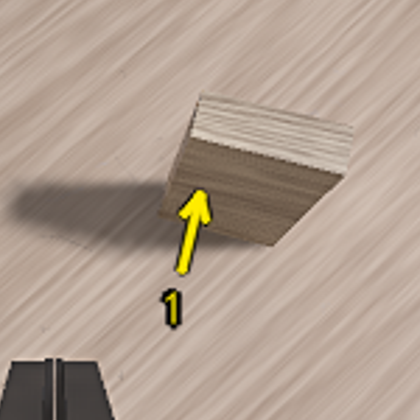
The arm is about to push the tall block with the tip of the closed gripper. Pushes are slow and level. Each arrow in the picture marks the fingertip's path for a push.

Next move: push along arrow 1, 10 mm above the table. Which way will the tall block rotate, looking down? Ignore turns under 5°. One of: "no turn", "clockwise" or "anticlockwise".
clockwise
